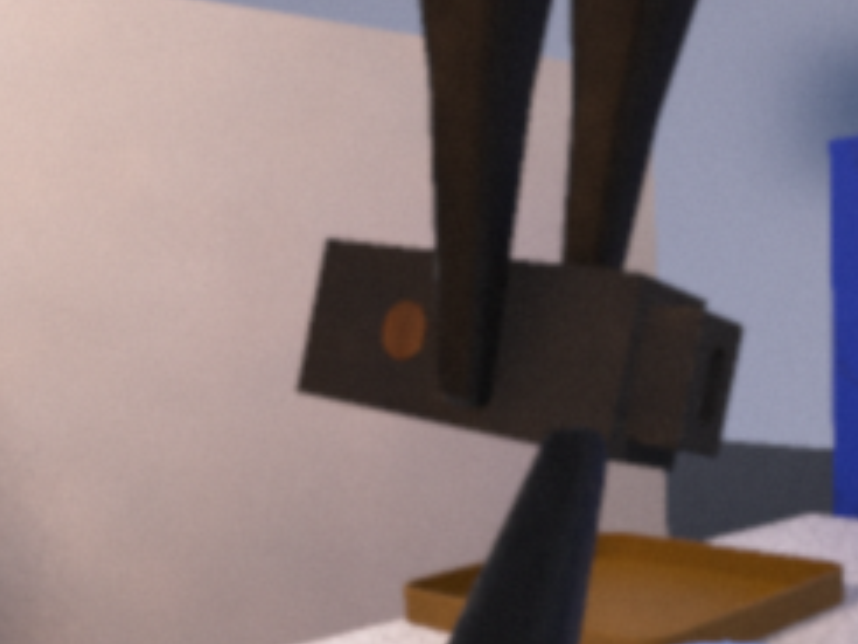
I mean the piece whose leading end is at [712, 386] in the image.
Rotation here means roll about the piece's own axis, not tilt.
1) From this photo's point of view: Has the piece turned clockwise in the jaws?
Yes
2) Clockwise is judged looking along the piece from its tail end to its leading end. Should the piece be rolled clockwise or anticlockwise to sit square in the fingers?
Clockwise
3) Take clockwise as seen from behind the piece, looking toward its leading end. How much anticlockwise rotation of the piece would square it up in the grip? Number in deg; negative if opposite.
-13
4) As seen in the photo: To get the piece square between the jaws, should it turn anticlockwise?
Yes
